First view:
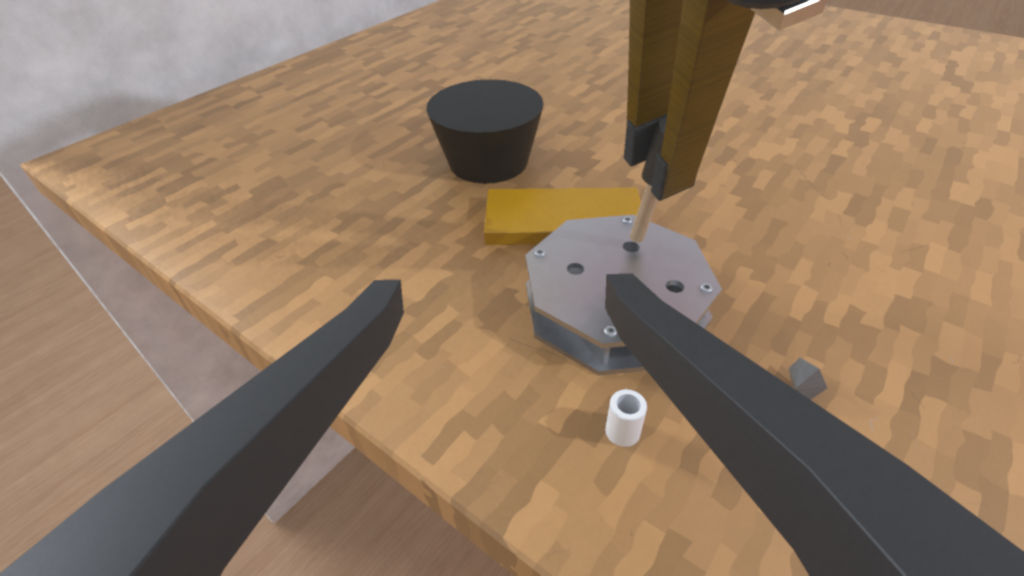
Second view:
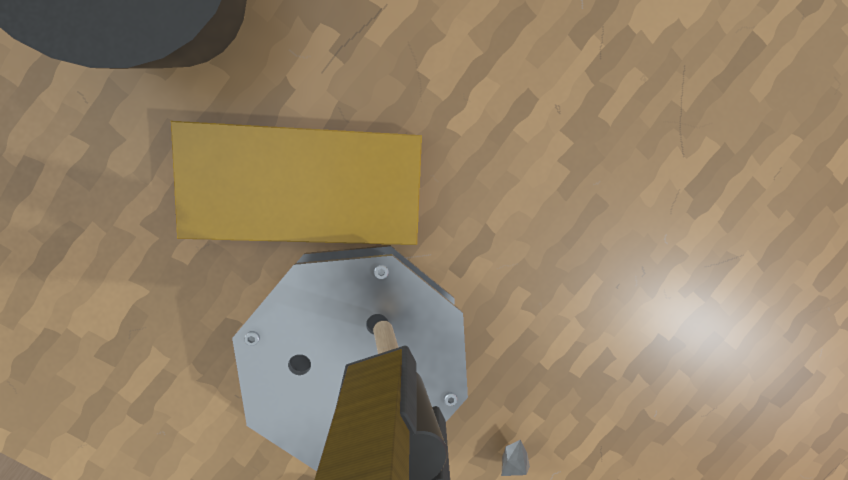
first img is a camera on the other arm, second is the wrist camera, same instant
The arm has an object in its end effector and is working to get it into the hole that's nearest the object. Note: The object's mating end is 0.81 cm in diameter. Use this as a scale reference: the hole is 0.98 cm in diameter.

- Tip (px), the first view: (636, 237)
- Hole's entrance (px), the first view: (631, 246)
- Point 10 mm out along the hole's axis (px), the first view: (633, 232)
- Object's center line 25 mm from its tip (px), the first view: (648, 203)
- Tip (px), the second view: (383, 329)
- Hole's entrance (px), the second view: (377, 324)
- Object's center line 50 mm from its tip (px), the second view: (402, 406)
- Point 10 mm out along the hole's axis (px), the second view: (377, 333)
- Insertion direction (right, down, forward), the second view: [-0.11, -0.17, 0.98]
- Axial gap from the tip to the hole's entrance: 7 mm
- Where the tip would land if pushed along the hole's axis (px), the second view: (382, 323)
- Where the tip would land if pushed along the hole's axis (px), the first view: (635, 246)

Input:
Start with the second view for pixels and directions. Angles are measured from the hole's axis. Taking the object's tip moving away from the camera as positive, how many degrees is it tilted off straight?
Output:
-5.1°

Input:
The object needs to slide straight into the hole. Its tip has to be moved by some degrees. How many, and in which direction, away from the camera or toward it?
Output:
5.1 degrees, away from the camera.

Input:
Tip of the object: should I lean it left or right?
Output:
Right.
